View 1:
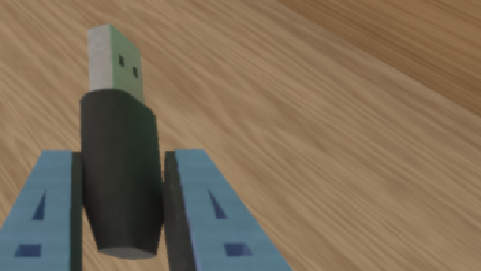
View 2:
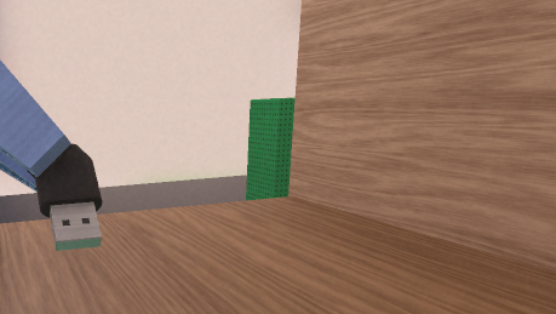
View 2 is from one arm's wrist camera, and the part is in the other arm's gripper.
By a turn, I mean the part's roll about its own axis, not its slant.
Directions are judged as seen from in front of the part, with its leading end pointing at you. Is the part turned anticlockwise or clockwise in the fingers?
Clockwise
